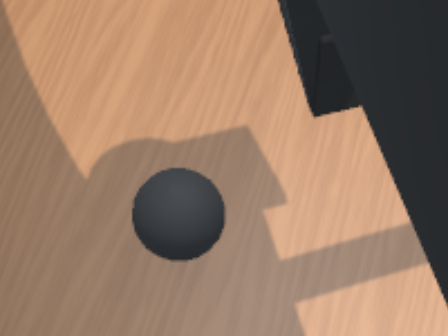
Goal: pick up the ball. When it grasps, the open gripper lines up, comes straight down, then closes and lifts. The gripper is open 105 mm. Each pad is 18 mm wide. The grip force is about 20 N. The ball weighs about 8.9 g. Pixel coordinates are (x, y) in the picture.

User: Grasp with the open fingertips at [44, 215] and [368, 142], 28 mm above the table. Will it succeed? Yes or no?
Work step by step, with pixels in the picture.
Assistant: Way in: clear.
The fingers overlap it by 2 mm from their tips.
They meet a corner or a slope.
That's too steep for friction to hold.
Answer: No
